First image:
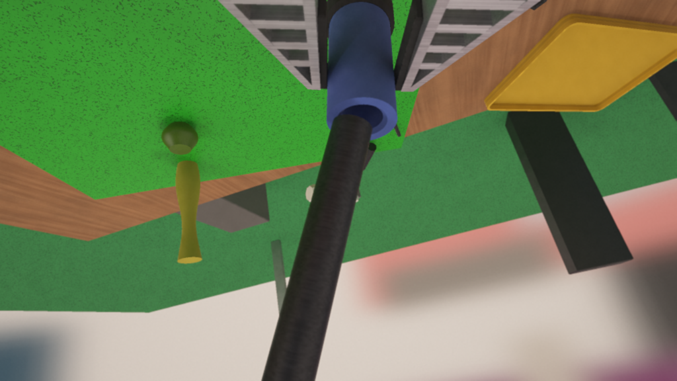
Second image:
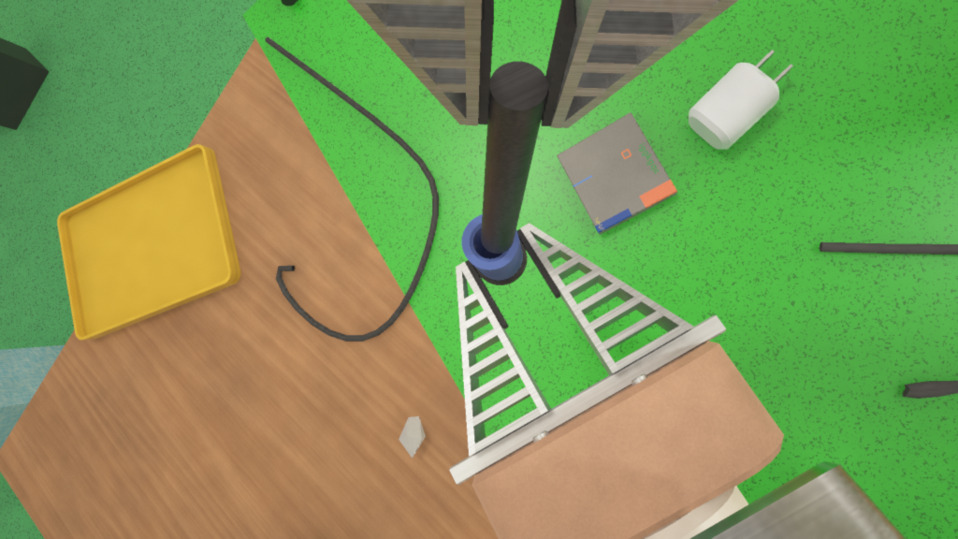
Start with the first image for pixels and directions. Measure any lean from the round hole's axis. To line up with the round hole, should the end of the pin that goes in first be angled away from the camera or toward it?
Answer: away
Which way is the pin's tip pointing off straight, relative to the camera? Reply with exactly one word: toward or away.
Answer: toward
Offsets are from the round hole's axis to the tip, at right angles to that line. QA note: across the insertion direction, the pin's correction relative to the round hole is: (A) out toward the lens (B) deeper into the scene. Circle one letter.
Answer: B
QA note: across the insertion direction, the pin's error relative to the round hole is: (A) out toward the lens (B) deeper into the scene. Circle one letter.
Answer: A
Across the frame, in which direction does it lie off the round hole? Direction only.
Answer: left
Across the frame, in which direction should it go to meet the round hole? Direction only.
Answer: right
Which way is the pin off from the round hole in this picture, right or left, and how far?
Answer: Left, 3 mm
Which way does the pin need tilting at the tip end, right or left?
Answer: Left
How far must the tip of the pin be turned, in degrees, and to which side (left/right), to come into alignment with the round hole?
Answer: 13 degrees, left
